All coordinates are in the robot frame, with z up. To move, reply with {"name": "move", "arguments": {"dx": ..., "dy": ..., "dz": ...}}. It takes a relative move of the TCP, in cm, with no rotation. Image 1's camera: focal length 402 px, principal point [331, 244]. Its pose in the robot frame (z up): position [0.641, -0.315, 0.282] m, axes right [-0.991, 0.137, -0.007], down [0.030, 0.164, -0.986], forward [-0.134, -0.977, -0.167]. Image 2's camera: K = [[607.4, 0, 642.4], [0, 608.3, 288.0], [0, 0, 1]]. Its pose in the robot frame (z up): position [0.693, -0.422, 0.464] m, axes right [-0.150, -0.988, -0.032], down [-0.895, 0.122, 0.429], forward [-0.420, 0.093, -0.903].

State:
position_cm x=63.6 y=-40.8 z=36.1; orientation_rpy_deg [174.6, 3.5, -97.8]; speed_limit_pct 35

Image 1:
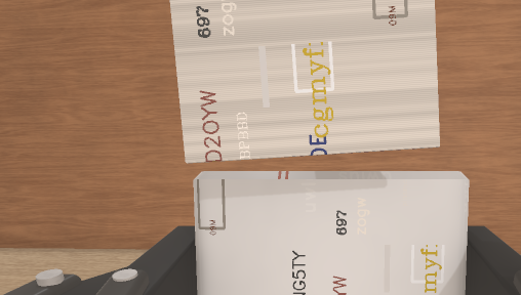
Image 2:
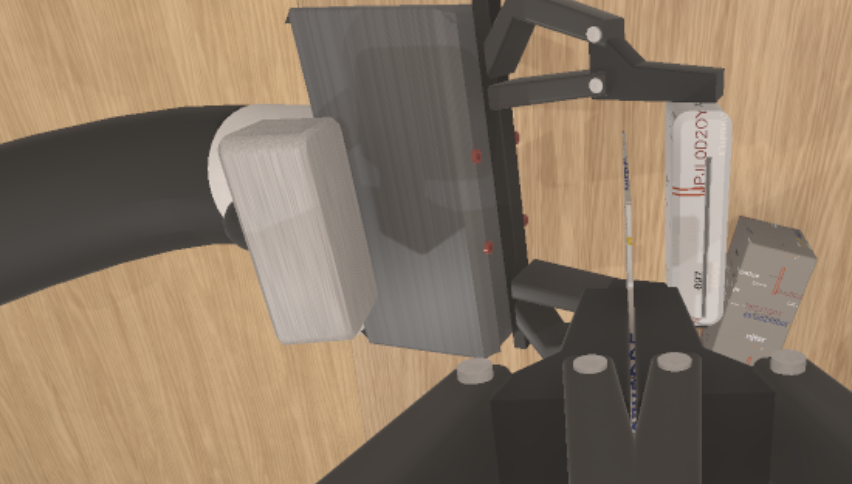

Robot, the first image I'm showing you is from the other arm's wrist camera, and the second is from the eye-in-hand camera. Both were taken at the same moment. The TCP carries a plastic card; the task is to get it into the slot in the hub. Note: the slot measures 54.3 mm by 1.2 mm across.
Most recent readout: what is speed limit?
35%
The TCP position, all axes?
x=63.6 y=-40.8 z=36.1
